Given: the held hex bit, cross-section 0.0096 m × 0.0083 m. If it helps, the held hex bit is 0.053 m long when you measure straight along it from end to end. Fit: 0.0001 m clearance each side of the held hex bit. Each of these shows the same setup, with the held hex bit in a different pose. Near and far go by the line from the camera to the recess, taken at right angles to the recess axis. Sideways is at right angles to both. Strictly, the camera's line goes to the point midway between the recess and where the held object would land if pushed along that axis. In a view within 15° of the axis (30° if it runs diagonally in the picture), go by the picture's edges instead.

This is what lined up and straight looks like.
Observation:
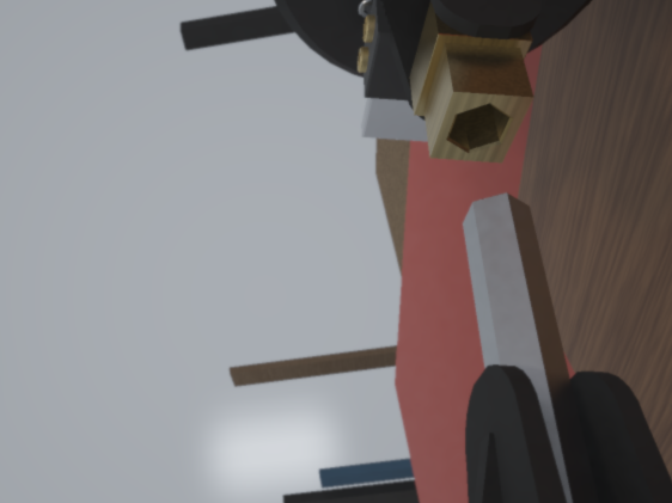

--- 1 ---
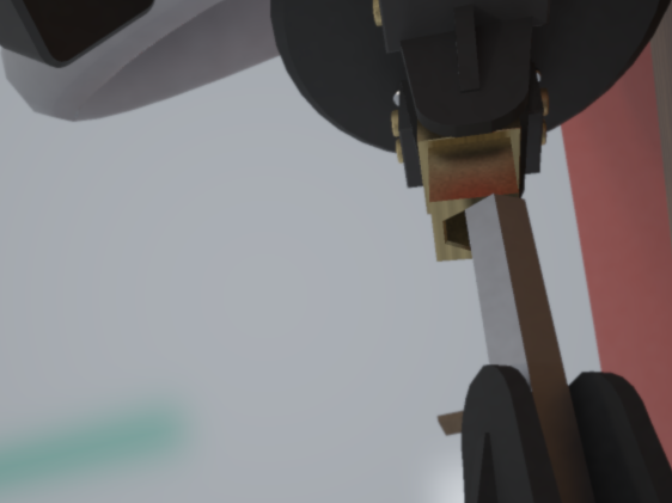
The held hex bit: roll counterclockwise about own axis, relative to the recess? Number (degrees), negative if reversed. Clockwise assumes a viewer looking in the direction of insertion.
3

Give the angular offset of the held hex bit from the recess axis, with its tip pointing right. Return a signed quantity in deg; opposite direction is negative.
-3

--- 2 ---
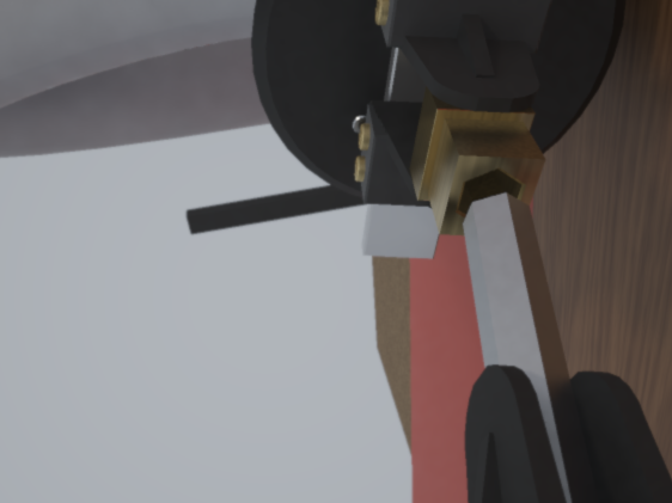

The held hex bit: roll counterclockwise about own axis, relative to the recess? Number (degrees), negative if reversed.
0

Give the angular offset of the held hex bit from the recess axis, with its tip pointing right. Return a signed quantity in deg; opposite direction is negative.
8

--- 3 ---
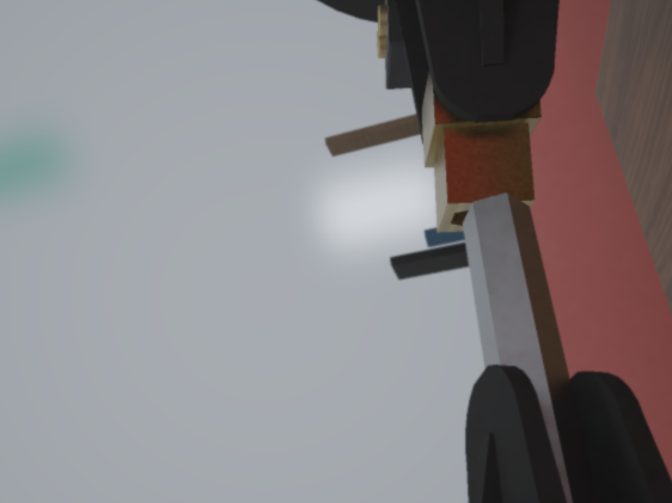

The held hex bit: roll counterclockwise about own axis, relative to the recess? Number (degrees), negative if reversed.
-10

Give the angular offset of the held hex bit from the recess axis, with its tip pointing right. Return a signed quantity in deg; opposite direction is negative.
-5

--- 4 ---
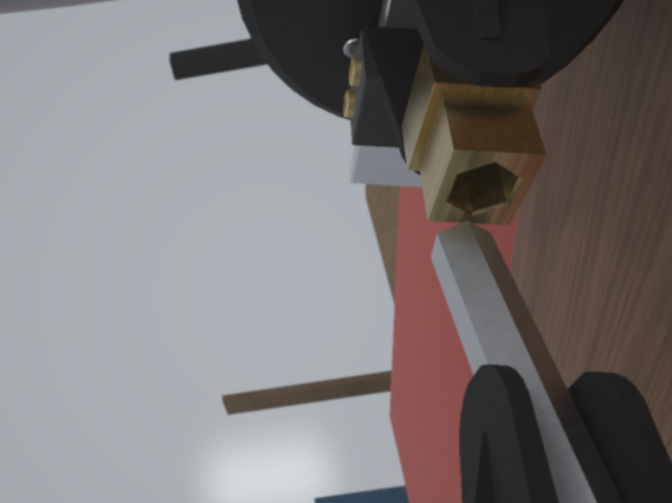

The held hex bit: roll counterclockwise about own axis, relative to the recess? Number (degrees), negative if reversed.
2

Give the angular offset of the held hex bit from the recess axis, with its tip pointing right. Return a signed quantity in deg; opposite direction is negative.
-8

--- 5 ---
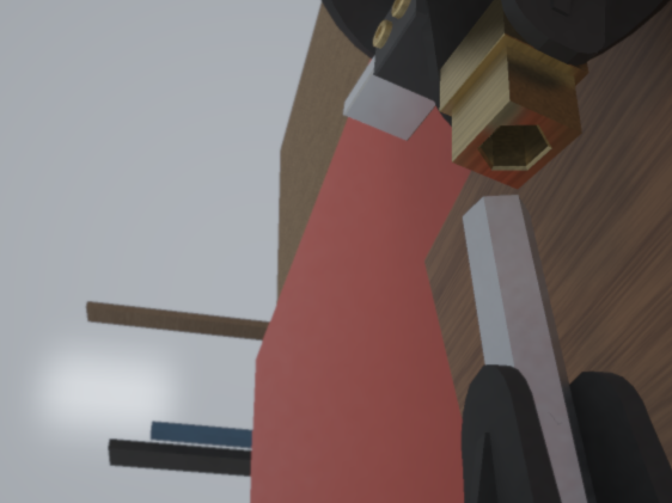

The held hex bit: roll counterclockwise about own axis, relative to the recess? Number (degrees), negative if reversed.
-2

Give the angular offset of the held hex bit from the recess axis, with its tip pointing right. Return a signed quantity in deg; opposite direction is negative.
-6

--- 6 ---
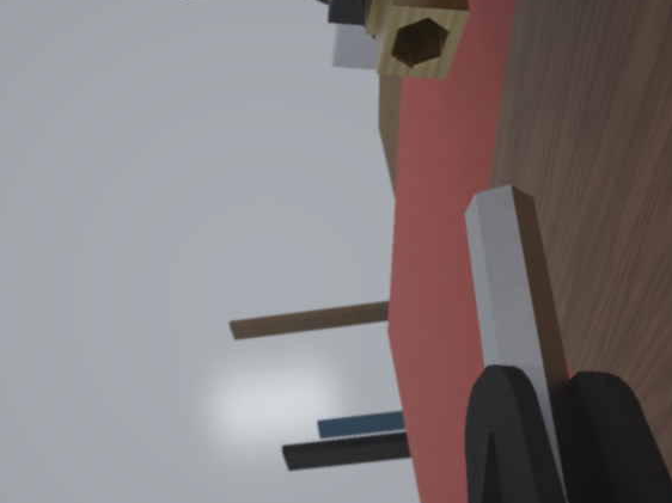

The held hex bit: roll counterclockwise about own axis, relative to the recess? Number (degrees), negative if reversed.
0

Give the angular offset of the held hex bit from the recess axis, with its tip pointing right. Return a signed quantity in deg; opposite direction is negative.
0
